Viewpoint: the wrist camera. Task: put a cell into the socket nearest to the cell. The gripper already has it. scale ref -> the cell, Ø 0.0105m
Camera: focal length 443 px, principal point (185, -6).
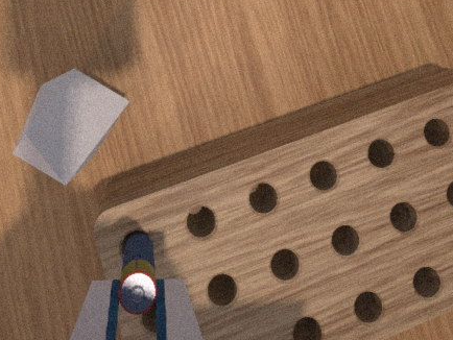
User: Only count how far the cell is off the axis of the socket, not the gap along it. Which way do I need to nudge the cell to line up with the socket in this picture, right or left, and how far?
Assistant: Left, 1.0 mm
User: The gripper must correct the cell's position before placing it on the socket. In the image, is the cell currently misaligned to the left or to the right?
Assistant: To the right
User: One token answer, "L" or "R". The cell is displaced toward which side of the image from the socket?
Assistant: R
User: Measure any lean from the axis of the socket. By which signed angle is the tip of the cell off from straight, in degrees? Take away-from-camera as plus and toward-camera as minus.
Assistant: +9°
